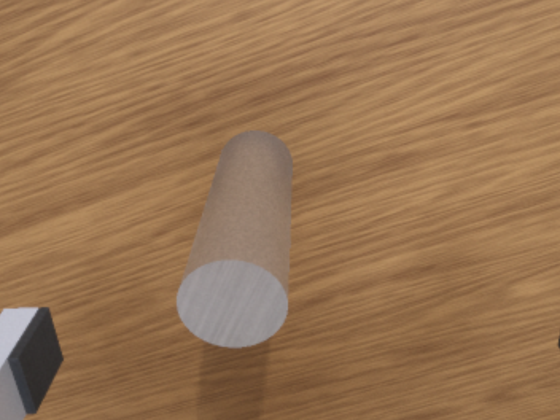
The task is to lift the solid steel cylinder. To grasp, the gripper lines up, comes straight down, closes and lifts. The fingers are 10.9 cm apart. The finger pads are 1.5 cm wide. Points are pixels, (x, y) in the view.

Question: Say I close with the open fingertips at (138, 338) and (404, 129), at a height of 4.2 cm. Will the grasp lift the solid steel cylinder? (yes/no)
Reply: yes
